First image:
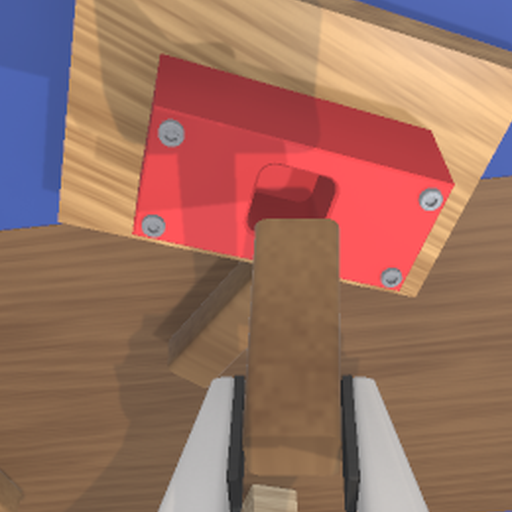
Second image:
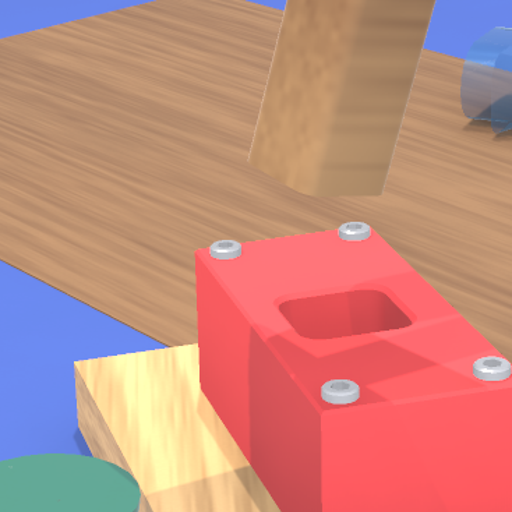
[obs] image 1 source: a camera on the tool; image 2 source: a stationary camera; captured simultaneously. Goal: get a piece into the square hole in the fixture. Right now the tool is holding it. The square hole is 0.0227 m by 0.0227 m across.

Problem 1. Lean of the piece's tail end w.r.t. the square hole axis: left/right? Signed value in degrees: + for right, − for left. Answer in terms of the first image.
-7
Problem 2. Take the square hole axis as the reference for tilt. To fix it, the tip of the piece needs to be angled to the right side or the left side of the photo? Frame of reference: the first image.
It needs to be angled to the left side.
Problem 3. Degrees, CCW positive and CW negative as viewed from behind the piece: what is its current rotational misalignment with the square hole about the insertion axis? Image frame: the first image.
20°
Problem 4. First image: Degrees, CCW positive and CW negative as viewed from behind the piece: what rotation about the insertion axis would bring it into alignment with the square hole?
-20°
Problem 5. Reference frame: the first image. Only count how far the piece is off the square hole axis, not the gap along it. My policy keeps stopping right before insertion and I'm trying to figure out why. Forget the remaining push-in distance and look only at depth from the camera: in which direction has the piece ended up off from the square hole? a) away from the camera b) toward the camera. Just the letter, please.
b
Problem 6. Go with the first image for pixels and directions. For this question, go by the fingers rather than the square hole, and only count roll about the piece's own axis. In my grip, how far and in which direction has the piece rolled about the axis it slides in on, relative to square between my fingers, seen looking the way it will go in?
2° counterclockwise
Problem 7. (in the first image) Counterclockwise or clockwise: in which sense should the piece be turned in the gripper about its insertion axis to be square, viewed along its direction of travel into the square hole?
Clockwise
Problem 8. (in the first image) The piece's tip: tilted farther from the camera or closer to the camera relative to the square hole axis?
closer
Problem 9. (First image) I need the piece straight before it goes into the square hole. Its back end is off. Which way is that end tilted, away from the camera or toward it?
Away from the camera.
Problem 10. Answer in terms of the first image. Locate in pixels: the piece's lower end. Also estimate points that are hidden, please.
(297, 247)
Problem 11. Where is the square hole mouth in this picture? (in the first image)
(291, 207)
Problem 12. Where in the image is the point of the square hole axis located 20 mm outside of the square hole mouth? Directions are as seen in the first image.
(296, 247)
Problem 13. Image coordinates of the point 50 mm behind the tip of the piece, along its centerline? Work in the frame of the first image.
(293, 421)
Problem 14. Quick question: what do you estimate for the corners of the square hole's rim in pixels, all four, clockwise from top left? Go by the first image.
(264, 162), (340, 182), (315, 247), (243, 231)
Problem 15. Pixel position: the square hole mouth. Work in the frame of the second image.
(343, 310)
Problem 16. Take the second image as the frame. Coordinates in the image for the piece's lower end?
(314, 177)
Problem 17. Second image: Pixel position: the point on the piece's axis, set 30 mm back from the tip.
(354, 25)
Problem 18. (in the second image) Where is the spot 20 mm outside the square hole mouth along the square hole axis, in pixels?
(343, 217)
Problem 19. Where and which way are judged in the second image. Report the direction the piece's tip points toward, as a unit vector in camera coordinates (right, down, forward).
[-0.17, 0.90, 0.41]
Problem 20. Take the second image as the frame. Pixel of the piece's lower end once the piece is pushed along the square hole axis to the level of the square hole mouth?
(316, 320)
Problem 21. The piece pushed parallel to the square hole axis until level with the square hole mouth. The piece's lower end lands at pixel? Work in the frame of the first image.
(289, 185)
